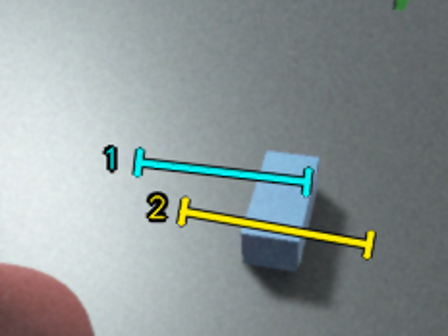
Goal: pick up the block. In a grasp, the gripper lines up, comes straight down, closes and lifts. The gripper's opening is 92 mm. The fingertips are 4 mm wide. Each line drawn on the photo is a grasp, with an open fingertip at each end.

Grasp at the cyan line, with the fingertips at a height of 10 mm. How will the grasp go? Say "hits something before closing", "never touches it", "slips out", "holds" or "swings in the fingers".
hits something before closing
